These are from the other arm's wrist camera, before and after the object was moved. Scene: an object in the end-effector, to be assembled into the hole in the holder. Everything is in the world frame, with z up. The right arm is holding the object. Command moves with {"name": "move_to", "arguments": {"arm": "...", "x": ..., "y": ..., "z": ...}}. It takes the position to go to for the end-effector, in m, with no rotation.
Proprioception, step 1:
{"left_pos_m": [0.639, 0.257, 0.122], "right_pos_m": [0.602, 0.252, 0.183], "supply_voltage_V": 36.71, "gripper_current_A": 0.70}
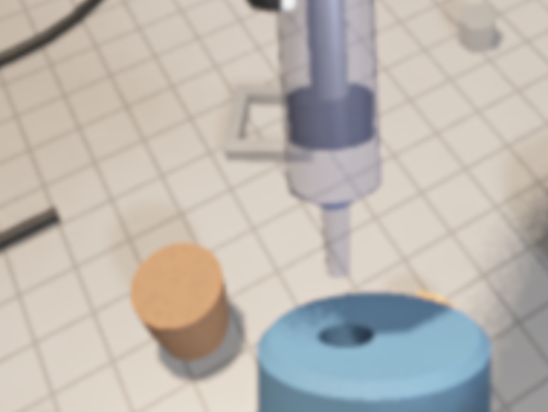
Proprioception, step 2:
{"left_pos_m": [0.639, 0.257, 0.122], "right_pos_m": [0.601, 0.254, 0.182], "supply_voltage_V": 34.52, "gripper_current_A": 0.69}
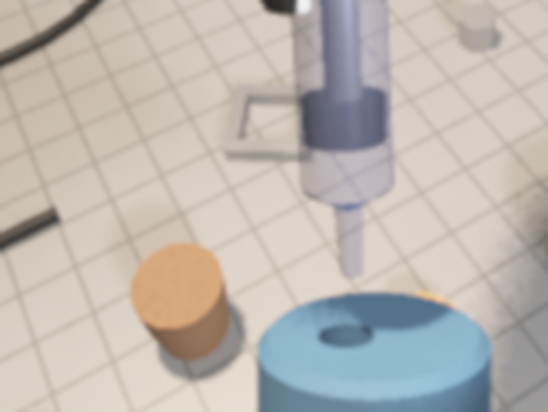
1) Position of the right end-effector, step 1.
[0.602, 0.252, 0.183]
